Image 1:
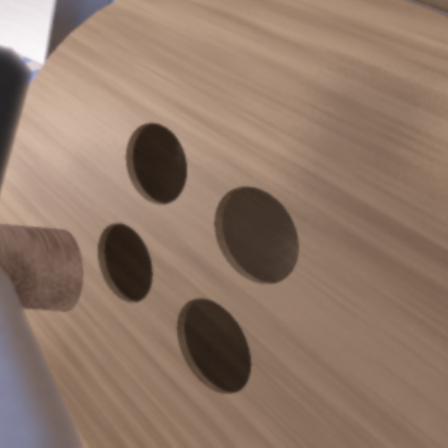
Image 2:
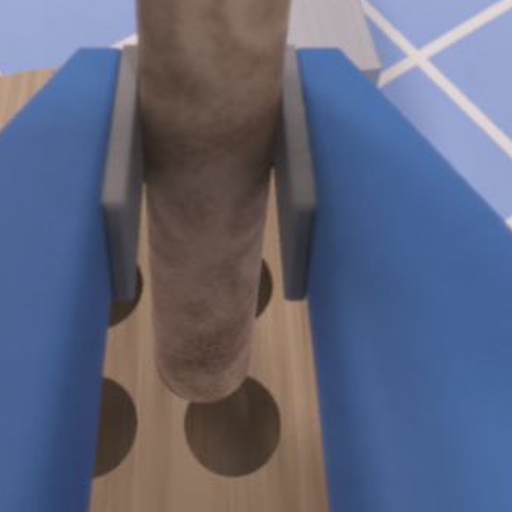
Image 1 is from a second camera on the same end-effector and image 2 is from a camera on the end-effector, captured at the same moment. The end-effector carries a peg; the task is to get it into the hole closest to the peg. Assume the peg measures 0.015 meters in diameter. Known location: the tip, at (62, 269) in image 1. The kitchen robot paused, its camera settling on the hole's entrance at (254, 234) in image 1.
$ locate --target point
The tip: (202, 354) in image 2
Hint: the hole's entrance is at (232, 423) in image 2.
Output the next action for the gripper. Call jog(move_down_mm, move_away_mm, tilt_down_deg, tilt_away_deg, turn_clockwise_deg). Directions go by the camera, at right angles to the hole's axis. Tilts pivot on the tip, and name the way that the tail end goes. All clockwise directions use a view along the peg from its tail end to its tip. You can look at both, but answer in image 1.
jog(-3.2, -3.2, 9, -6, 0)
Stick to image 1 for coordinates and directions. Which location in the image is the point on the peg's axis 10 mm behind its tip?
(12, 265)
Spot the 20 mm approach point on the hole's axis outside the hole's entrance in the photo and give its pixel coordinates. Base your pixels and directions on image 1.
(174, 241)
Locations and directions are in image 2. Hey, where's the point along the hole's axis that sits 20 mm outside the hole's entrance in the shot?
(232, 397)
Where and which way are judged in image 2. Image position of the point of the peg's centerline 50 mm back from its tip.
(208, 141)
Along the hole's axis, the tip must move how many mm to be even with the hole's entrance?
44.2 mm
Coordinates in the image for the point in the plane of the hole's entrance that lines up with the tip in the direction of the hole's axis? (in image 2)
(209, 421)
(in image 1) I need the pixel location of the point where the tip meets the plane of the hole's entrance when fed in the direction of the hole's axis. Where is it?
(245, 252)
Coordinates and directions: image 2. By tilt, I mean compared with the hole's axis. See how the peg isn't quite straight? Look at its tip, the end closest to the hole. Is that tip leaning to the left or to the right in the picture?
Left
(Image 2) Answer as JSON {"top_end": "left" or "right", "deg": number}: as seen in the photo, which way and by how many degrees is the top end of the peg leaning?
{"top_end": "right", "deg": 3}
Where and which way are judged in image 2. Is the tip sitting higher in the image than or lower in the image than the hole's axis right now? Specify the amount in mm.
Higher, 0.3 mm
